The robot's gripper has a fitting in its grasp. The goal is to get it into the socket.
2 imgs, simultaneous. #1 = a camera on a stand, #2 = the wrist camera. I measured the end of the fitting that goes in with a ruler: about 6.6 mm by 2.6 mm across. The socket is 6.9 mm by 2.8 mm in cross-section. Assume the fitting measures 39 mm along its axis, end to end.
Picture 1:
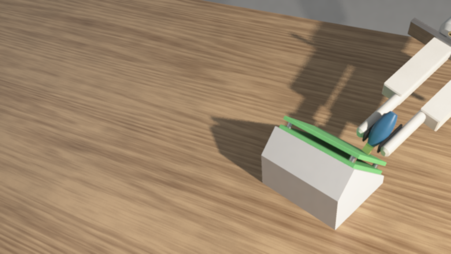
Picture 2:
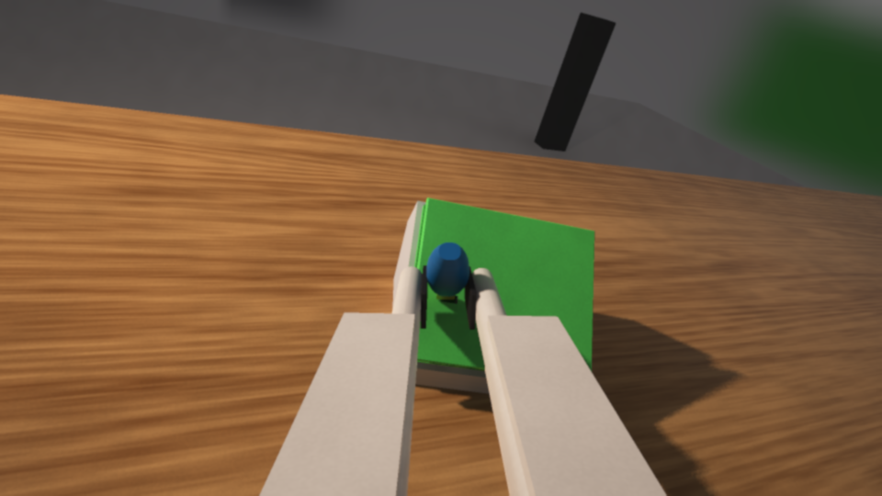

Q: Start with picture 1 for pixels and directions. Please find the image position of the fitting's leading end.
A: [365, 152]
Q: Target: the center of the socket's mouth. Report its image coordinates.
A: [363, 152]
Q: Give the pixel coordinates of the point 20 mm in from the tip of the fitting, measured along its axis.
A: [379, 132]
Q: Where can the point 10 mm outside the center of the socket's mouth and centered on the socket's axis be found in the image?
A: [369, 141]
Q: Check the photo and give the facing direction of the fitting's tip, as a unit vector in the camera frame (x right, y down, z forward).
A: [-0.46, 0.80, 0.38]
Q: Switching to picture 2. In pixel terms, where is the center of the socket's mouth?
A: [448, 298]
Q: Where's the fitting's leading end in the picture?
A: [445, 296]
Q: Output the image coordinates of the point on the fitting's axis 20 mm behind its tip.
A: [447, 275]
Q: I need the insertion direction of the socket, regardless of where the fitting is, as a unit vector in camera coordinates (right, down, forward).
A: [-0.22, 0.27, 0.94]
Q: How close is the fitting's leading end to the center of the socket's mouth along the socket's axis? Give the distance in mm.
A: 1 mm
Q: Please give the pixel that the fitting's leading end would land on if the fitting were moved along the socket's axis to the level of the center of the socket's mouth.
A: [444, 296]
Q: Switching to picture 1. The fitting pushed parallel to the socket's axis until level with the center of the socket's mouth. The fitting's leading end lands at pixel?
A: [364, 153]
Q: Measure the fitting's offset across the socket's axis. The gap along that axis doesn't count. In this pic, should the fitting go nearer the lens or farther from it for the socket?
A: Farther
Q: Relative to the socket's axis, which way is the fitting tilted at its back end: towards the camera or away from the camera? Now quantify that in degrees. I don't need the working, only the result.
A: 12.6 deg towards
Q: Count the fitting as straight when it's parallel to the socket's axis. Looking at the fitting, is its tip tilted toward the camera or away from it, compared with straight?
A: away
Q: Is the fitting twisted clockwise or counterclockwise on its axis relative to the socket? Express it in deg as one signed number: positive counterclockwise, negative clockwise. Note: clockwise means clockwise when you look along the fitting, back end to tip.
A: 5.0
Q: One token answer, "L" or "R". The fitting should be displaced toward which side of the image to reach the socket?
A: L
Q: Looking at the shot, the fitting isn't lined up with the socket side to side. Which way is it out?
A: Right
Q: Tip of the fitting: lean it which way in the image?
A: Right
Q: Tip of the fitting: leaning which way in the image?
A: Left
